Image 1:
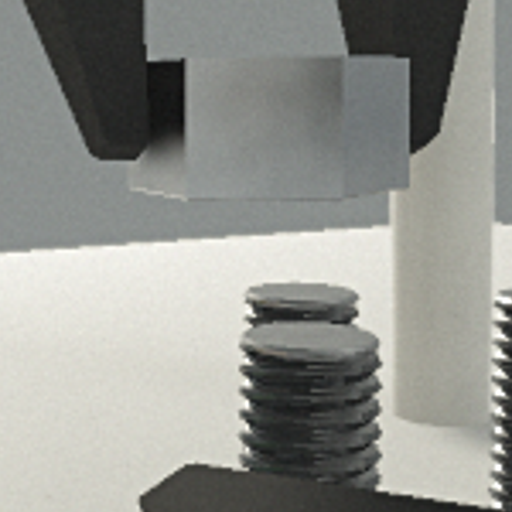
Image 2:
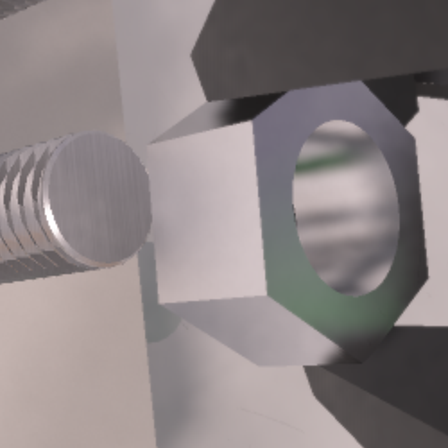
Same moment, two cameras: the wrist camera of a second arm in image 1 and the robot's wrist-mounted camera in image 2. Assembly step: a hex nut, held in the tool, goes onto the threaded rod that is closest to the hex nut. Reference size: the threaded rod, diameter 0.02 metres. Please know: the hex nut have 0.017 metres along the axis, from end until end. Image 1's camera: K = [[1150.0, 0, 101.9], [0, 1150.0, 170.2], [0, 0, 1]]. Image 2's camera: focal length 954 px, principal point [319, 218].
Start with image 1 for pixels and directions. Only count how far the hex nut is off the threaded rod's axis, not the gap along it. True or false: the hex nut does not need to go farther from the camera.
False
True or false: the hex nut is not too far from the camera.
True
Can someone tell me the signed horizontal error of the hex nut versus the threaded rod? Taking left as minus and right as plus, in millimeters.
-6 mm
